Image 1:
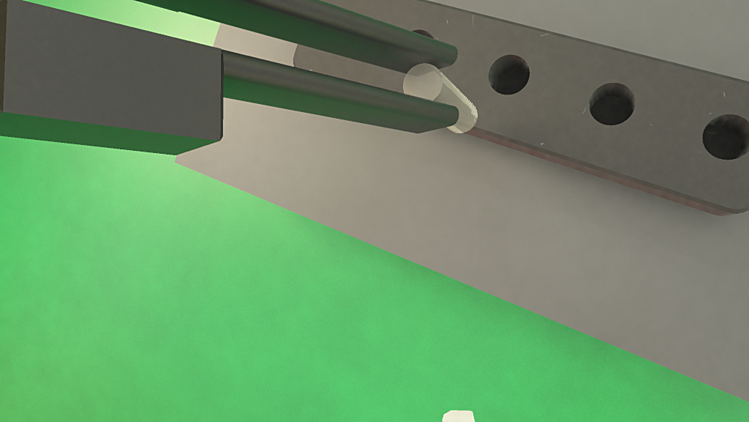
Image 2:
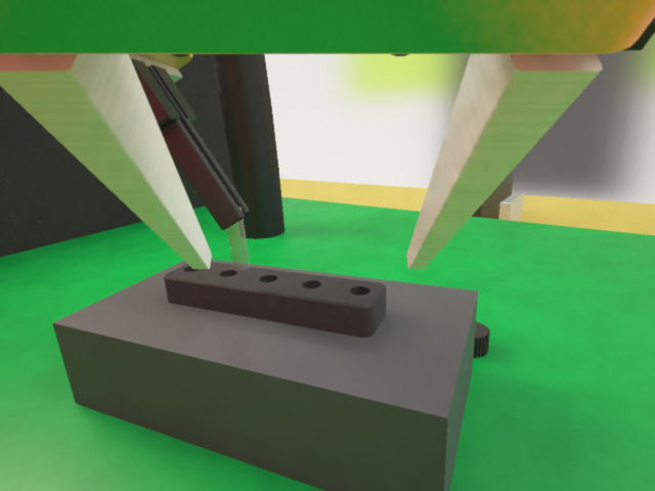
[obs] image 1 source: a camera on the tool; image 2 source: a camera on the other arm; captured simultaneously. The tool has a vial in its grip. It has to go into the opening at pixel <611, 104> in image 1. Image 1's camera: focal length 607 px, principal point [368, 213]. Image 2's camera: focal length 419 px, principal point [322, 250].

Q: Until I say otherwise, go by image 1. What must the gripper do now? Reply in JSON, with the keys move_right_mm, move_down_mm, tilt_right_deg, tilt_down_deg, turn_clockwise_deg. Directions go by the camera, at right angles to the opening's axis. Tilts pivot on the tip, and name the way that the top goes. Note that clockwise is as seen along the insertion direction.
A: {"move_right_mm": 38.4, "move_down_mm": -3.2, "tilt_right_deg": 3, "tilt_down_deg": 2, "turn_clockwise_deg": 0}
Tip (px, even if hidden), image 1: [461, 117]
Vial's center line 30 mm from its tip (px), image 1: [428, 89]
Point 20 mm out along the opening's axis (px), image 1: [614, 86]
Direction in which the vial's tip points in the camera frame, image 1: [0.39, 0.07, 0.92]
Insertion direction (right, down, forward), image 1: [0.35, 0.04, 0.94]
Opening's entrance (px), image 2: [311, 284]
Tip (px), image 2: [242, 268]
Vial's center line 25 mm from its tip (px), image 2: [235, 225]
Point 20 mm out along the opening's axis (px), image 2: [309, 251]
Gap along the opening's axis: 12.0 mm
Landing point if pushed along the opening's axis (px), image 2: [244, 288]
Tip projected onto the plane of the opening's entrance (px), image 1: [470, 125]
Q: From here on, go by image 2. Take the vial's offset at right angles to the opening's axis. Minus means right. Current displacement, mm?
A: 38.3 mm
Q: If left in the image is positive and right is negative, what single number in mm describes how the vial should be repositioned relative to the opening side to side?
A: -38.3 mm
